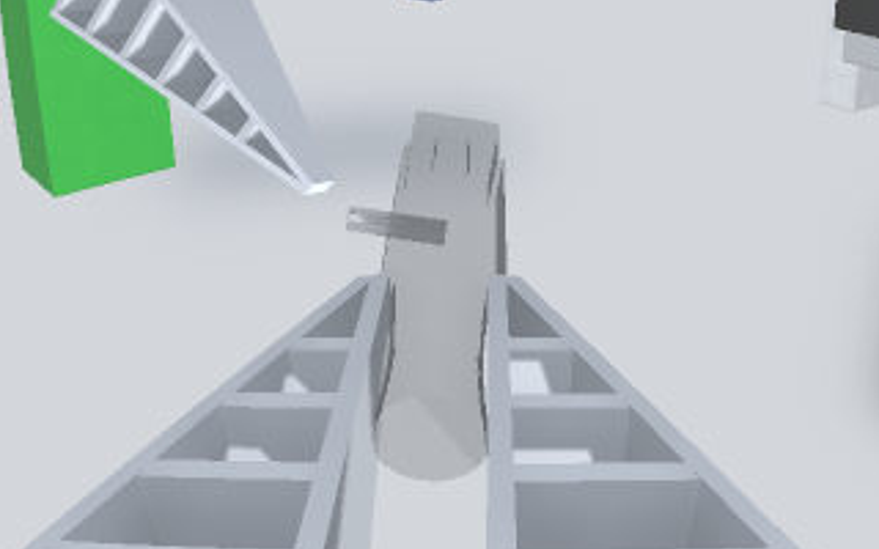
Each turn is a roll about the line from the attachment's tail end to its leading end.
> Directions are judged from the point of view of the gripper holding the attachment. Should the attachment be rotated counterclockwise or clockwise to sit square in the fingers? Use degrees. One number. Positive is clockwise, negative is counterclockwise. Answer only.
-10.3
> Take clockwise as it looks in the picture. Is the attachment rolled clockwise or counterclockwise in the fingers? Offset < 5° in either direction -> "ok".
clockwise
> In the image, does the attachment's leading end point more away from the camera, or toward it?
away
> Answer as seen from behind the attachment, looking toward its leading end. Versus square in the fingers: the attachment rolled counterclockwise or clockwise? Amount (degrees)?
10.3° clockwise
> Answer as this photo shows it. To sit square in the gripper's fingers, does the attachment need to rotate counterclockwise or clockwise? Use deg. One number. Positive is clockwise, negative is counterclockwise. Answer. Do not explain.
-10.3
